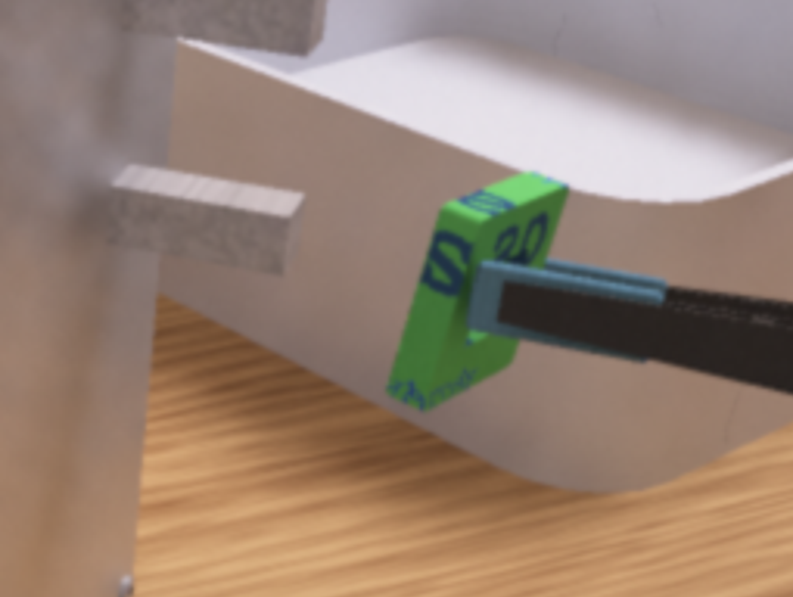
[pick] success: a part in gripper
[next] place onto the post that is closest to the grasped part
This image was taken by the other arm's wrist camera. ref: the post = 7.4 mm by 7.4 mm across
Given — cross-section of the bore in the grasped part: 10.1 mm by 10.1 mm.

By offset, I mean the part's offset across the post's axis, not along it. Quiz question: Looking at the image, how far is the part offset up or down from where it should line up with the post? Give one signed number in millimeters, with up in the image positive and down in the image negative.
-2 mm
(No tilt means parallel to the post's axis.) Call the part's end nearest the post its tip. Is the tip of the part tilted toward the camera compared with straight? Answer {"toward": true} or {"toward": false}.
{"toward": false}
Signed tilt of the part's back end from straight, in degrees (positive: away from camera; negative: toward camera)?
-14°
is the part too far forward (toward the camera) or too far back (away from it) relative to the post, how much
too far back, 8 mm
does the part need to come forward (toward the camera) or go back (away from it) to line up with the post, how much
forward, 8 mm
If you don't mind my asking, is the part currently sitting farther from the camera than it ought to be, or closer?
farther
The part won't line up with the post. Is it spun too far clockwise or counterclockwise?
It's spun 6° too far clockwise.
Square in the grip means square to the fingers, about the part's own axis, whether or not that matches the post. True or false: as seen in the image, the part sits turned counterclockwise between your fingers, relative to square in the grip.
True
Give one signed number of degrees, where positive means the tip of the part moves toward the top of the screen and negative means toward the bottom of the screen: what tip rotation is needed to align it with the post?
-12
